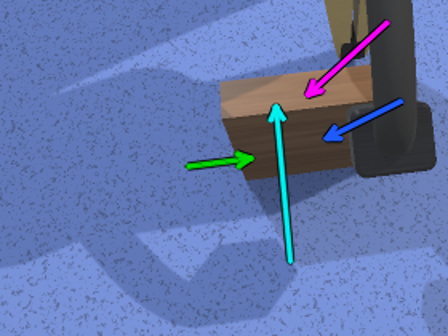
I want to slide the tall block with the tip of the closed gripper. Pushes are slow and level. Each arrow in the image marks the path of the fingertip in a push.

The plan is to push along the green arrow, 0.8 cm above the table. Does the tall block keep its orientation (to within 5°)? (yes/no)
yes
